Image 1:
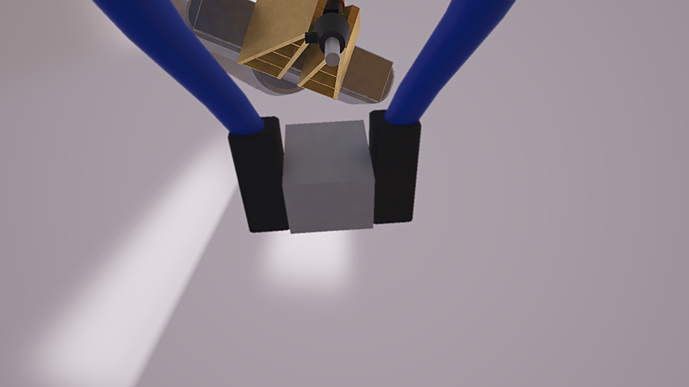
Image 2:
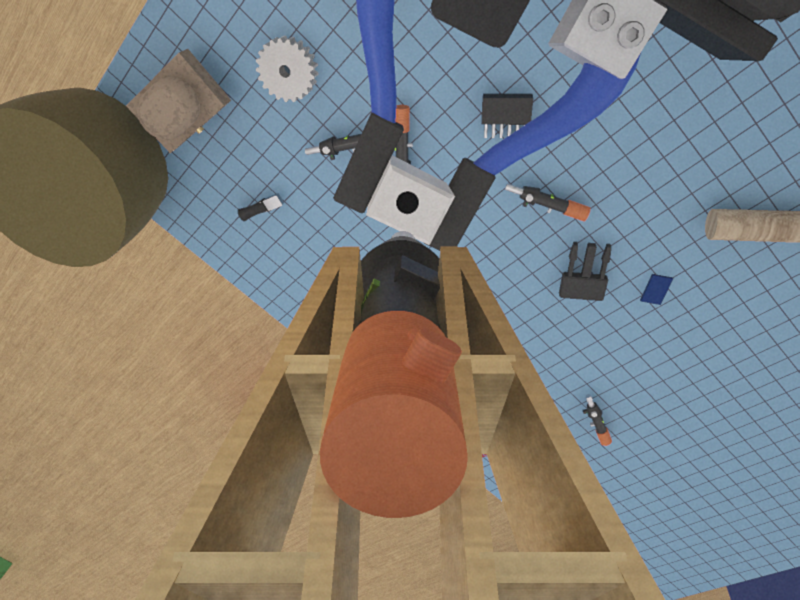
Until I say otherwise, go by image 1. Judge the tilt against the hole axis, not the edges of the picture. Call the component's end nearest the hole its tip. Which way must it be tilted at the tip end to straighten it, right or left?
right
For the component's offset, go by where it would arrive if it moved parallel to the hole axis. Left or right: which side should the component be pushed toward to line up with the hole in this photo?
left
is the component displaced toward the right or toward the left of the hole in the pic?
toward the right
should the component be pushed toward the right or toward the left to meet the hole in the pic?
toward the left
